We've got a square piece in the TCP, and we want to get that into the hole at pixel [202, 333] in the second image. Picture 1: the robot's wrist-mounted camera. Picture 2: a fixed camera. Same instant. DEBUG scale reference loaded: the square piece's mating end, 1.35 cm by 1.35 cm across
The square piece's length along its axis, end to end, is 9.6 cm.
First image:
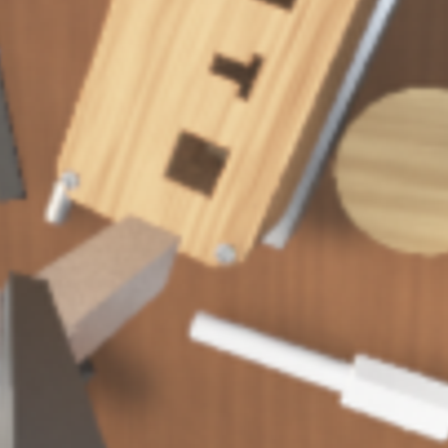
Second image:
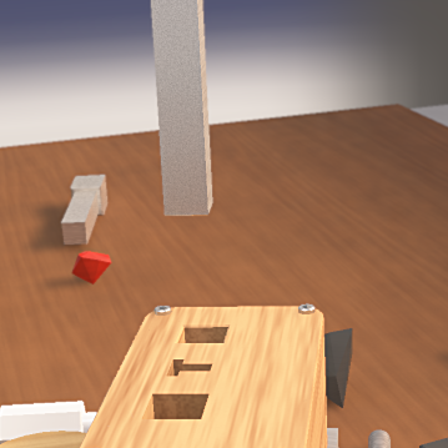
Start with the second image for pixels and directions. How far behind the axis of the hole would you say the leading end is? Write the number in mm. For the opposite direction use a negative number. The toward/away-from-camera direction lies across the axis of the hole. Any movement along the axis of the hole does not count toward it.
13

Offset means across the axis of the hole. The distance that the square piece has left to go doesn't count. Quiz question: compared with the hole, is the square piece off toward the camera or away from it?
Away from it

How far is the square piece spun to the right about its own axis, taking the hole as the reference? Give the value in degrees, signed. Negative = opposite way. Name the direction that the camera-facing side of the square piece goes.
2

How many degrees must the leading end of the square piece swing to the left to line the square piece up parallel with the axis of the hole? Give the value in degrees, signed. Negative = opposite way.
-1

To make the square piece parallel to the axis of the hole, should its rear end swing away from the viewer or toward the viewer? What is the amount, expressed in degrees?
0 degrees

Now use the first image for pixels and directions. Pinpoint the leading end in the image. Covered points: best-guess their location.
(147, 250)

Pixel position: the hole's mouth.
(196, 164)

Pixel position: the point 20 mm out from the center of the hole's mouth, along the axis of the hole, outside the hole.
(172, 179)

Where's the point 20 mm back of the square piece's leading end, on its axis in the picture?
(115, 274)

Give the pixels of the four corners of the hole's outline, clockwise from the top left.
(181, 129), (231, 150), (211, 199), (163, 177)

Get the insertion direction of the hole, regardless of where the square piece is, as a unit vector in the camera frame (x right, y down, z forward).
[0.45, -0.22, 0.86]

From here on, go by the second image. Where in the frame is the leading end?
(189, 209)

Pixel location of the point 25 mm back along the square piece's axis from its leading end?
(184, 130)

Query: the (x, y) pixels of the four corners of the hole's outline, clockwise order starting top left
(183, 325), (228, 325), (222, 342), (176, 342)

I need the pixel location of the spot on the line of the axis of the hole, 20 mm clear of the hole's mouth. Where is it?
(198, 272)

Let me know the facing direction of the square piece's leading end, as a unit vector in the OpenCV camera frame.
[0.05, 0.95, 0.32]

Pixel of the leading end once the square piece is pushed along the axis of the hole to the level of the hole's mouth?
(196, 318)

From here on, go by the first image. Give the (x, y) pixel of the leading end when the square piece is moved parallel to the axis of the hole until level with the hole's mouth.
(192, 214)
